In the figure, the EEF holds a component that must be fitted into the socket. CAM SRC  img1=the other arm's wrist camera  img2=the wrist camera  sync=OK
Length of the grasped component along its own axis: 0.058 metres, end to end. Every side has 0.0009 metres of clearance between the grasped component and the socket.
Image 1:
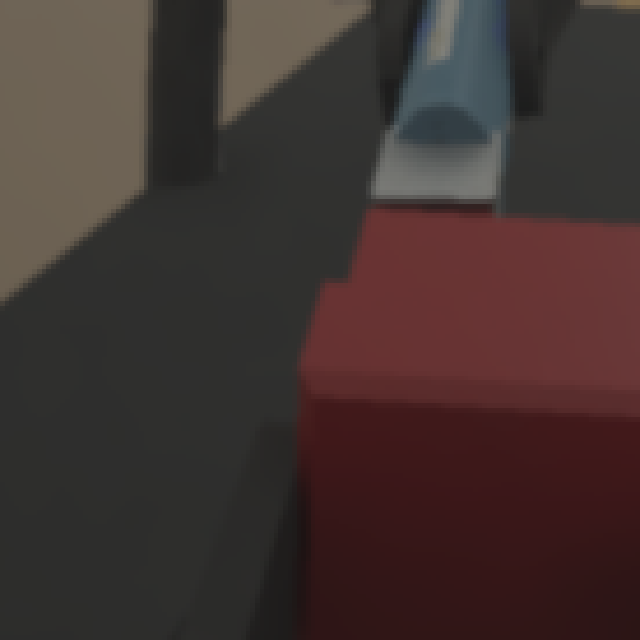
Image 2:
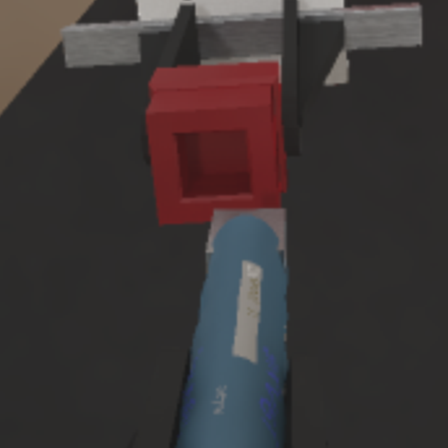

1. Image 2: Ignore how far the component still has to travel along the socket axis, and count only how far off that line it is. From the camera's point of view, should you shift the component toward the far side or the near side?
The near side

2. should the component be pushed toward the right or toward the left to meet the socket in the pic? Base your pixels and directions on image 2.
toward the left

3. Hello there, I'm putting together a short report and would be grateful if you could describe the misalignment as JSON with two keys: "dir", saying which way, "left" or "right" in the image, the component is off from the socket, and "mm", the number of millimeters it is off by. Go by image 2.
{"dir": "right", "mm": 9}

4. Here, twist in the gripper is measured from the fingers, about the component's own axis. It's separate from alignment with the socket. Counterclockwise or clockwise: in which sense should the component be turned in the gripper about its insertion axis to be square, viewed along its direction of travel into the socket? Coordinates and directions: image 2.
Clockwise

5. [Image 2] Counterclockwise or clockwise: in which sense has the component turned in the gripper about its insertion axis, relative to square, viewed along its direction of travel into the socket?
Counterclockwise
